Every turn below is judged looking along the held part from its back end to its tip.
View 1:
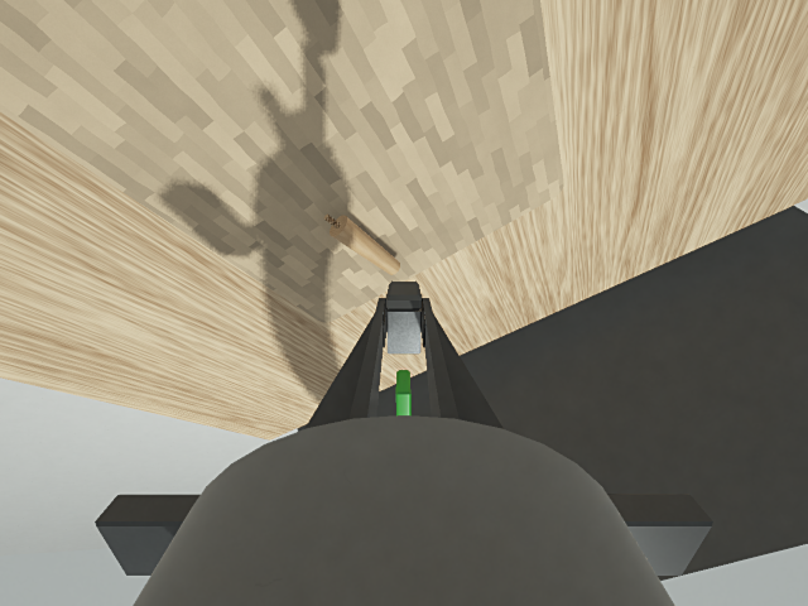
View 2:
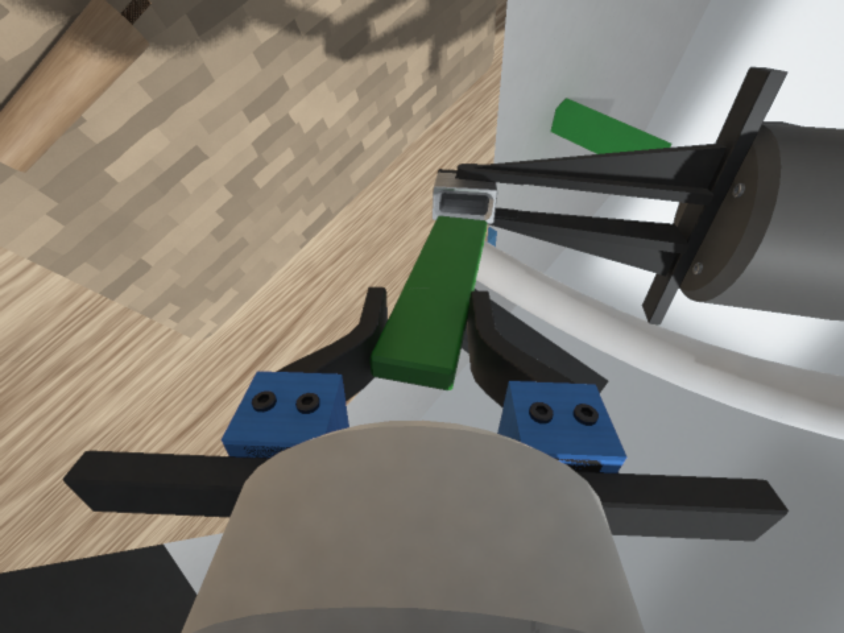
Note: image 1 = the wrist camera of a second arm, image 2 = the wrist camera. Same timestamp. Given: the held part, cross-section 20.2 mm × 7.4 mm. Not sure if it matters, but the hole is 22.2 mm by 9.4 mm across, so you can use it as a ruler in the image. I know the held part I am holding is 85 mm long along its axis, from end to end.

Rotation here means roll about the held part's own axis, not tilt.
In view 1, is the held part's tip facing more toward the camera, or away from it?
toward

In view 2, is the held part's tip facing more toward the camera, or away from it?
away

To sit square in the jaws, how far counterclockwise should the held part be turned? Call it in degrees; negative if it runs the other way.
0
